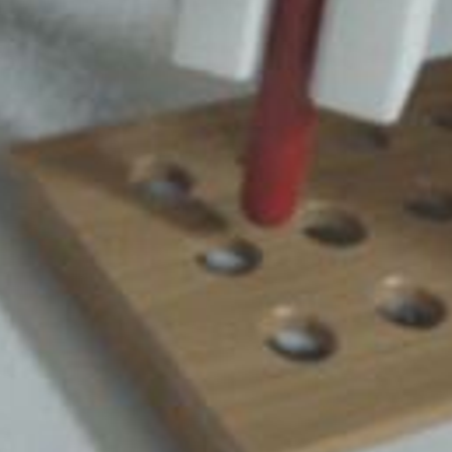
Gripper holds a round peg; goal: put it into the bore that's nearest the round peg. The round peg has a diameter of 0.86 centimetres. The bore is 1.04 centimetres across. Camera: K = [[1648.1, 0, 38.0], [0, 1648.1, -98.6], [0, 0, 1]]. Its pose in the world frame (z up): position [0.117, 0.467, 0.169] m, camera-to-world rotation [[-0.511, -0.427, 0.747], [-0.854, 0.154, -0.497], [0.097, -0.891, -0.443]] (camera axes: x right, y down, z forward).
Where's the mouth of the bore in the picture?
[225, 251]

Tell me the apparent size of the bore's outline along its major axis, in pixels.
69

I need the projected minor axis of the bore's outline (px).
42

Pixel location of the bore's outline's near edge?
[221, 272]

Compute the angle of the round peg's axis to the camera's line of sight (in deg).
54.2

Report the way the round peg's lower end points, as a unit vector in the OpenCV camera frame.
[-0.09, 0.89, 0.44]

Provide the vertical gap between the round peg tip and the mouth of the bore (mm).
5.3

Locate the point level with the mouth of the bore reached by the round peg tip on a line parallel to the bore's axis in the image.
[258, 251]

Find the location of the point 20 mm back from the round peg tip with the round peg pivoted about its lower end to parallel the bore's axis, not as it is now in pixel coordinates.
[285, 111]

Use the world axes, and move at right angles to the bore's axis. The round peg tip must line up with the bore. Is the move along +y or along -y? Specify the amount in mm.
4.7 mm +y

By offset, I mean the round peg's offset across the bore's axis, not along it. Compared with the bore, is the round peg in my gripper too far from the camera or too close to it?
It's too far from the camera.

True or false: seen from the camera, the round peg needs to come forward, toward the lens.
True

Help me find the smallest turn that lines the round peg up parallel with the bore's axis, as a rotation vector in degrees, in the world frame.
[0, -1, 0]

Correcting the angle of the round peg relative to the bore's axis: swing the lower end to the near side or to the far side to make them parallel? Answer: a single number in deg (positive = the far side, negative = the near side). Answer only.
0.1

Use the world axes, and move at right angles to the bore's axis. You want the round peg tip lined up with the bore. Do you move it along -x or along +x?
+x

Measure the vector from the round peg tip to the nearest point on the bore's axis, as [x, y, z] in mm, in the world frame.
[2.0, 4.7, 0.0]

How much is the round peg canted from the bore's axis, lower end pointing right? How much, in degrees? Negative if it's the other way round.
0.7
